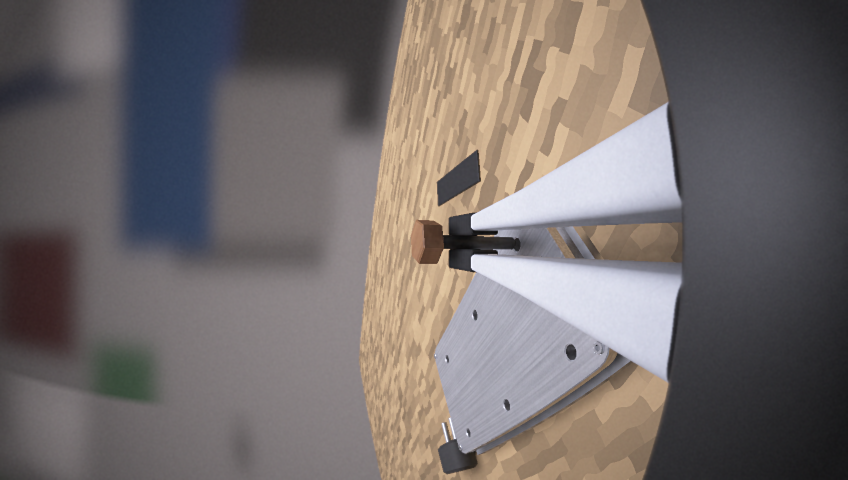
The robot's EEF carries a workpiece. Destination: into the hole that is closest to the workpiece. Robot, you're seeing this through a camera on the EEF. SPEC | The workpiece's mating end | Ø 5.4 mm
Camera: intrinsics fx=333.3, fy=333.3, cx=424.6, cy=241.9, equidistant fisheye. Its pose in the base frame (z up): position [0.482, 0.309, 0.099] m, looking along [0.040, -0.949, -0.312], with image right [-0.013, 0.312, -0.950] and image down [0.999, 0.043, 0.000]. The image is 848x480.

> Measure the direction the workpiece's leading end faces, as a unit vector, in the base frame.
[0.02, -0.01, -1.00]
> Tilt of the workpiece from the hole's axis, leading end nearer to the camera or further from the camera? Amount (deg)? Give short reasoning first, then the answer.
If it were straight, the workpiece would be seen about 57° from end-on
It's seen about 56° from end-on
Its back end leans 57 - 56 = 1° nearer to the camera, so its leading end points further from the camera
So: 1° further
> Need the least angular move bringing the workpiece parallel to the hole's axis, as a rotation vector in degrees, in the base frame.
[1, 1, 0]
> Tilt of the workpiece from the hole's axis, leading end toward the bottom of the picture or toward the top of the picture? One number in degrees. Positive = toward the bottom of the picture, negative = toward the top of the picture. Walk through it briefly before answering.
Leading end at (513, 243)
30 mm back along its center line: (449, 242)
If it were straight, that would be at (449, 243)
The difference has a component of 1.5 px toward the top of the picture
At about 2.54 px/mm, that's 1.5 / 2.54 = 0.6 mm
Its back end leans asin(0.6 / 30) = 1° that way, so its leading end points toward the bottom of the picture
So: +1
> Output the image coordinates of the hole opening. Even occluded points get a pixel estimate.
(516, 244)
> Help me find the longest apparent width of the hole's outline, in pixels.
13
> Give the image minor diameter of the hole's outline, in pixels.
7
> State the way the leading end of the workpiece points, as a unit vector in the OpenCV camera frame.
[0.94, 0.02, 0.33]
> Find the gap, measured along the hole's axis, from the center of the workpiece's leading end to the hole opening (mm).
1.7
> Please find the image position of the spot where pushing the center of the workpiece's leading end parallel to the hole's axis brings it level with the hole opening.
(516, 243)
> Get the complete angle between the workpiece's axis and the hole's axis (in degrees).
1
